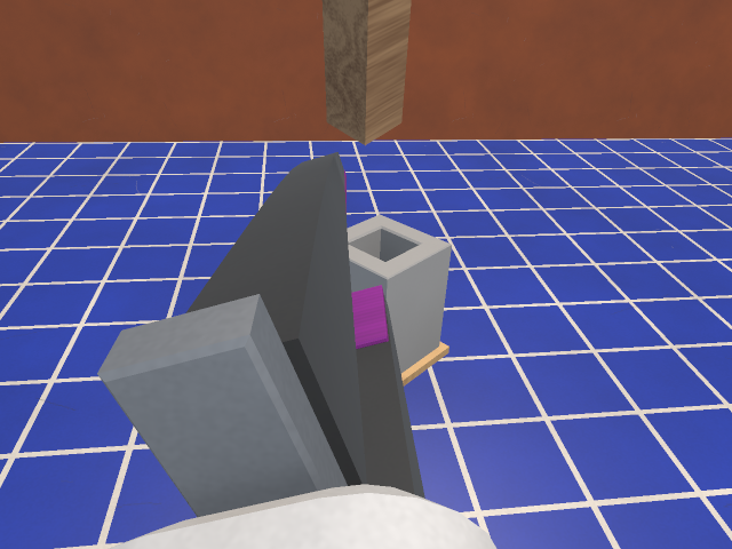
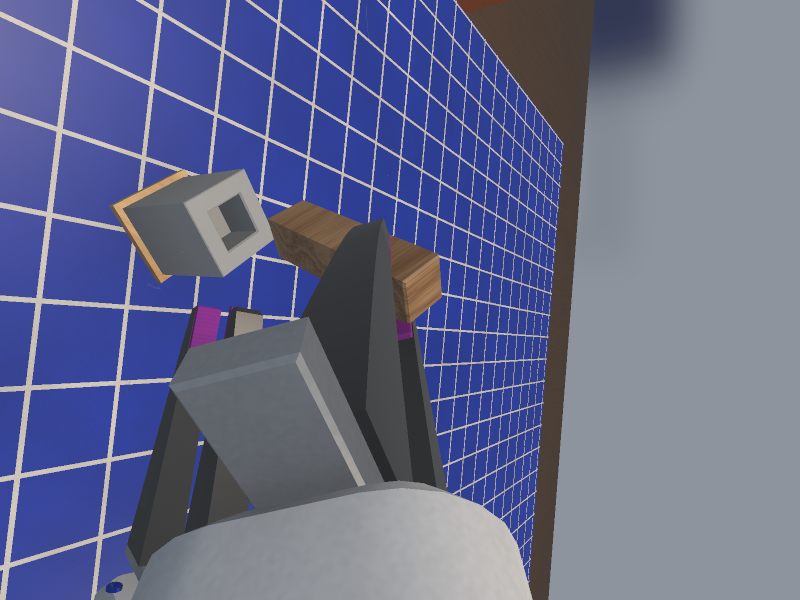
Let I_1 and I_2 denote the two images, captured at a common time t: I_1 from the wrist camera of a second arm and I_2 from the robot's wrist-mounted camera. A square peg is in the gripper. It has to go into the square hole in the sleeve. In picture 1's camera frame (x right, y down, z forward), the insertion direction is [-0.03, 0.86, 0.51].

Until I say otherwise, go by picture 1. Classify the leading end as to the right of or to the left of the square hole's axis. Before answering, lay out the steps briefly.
Leading end at (364, 124), square hole at (383, 242)
Gap along the axis ≈ 40.1 mm
Pushed straight in, it lands at (360, 251)
Its miss has a component of 22.5 px to the left
Scale that way ≈ 3.13 px/mm
Offset = 22.5 / 3.13 = 7.2 mm
So: Left
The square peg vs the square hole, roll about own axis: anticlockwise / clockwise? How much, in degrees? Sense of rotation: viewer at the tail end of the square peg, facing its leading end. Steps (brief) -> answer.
Across its leading end, its midline runs from (347, 114) to (382, 134)
Matched to the square hole, that would run from (347, 114) to (382, 134)
So it's rolled about 0°
So: 0 degrees
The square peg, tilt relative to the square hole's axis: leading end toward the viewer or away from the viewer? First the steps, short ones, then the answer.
If it were straight, the square peg would be seen about 74° from end-on
It's seen about 55° from end-on
Its tail end leans 74 - 55 = 19° toward the viewer, so its leading end points away from the viewer
So: Away
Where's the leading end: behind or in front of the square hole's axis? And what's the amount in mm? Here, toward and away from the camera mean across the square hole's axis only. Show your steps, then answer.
Picture 1: leading end at (364, 124), square hole at (383, 242)
Picture 2: leading end at (290, 228), square hole at (234, 222)
Let g be the gap along the axis, d the offset away from picture 1's camera, and s the offset to the right in picture 1
s ≈ -7.2 mm
In picture 1 it looks 32.6 mm out along the axis: 0.89 g + 0.46 d + 0.01 s = 32.6
In picture 2 it looks 2.9 mm across the axis (down is positive): -0.92 d + 0.4 s = 2.9
Solving: g = 40.0 mm, d = -6.3 mm
So: In front, 6.3 mm
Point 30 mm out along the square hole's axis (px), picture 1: (388, 153)
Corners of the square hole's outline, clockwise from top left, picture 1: (346, 242), (381, 226), (419, 243), (385, 260)
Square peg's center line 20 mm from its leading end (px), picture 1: (365, 57)
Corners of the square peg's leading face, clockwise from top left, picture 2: (268, 219), (301, 201), (309, 236), (279, 253)
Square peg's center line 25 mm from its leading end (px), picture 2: (338, 250)
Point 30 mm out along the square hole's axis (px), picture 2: (287, 219)
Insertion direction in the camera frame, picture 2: [-0.83, -0.05, 0.55]
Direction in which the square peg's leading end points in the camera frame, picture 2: [-0.73, -0.36, 0.57]
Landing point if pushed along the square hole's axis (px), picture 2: (215, 230)
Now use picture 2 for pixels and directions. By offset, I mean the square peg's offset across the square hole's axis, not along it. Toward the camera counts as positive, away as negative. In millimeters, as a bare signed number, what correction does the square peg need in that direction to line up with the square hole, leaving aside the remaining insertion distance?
-9.1
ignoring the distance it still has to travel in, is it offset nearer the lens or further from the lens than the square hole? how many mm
nearer the lens, 9.1 mm
